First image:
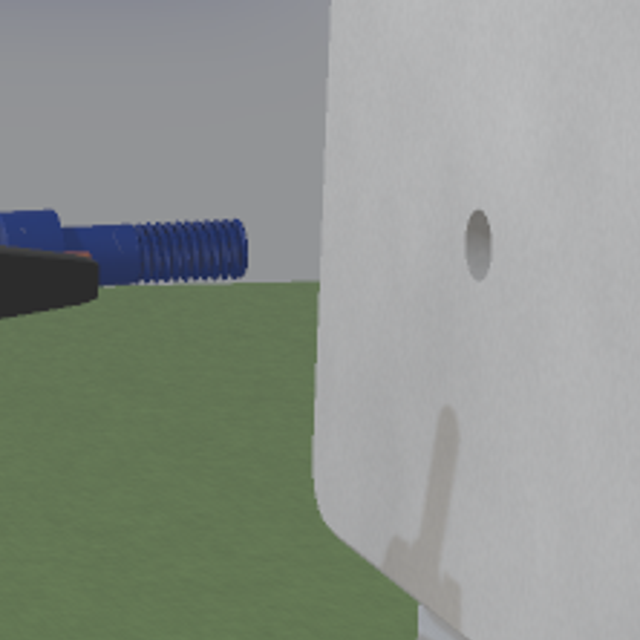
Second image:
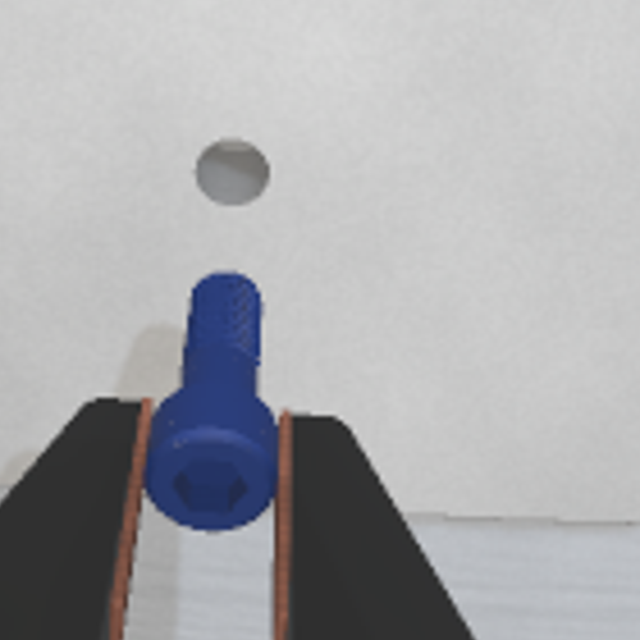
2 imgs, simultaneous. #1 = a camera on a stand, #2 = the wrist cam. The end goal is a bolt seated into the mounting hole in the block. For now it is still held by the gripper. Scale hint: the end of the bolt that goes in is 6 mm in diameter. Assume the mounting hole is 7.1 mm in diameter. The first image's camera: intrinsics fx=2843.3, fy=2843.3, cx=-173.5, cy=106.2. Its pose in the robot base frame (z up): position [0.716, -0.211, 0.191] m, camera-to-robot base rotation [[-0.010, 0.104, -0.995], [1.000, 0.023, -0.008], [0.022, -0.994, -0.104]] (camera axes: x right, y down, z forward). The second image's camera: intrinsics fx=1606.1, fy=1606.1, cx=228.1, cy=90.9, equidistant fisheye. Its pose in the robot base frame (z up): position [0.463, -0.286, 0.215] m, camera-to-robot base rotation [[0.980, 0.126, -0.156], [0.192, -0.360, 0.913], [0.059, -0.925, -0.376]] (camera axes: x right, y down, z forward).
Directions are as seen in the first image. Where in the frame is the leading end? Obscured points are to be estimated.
x=240, y=248
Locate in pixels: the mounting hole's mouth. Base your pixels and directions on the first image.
x=478, y=245
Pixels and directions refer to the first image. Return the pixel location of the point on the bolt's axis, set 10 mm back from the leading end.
x=138, y=253
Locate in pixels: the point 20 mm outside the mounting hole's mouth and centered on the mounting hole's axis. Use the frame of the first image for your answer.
x=280, y=245
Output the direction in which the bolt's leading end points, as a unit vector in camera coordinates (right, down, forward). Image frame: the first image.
[0.99, -0.04, 0.14]
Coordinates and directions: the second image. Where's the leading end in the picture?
x=226, y=300
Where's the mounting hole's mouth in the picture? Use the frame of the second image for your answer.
x=232, y=172
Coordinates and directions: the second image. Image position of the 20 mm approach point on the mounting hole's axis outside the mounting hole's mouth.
x=223, y=273
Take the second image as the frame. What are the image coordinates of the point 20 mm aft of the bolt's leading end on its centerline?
x=213, y=449
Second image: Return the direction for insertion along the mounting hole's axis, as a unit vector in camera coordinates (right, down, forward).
[0.04, -0.37, 0.93]
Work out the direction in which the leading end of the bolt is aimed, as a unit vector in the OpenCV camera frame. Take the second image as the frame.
[0.05, -0.42, 0.91]
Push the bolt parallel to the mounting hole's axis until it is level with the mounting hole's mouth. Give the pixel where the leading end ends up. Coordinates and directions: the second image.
x=236, y=175
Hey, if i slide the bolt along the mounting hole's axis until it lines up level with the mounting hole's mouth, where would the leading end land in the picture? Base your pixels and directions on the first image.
x=479, y=248
